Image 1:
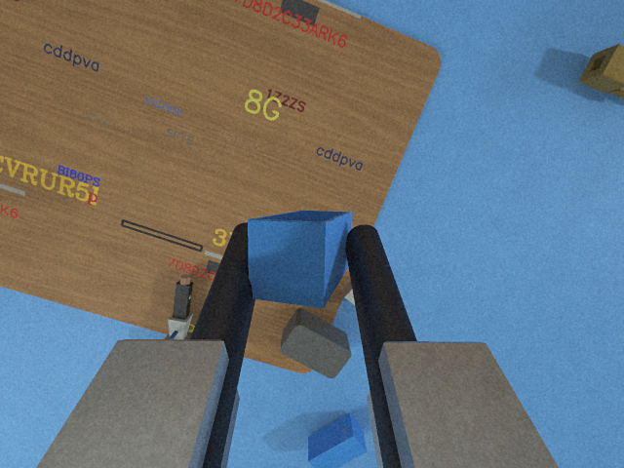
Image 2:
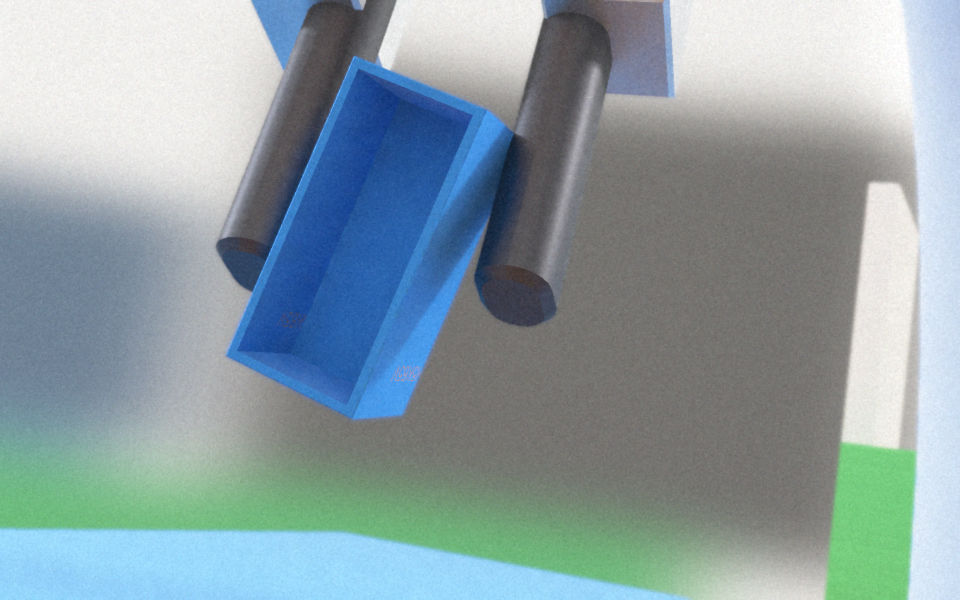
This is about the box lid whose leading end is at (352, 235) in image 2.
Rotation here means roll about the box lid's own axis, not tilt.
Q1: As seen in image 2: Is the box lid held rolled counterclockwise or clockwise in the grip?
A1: Clockwise
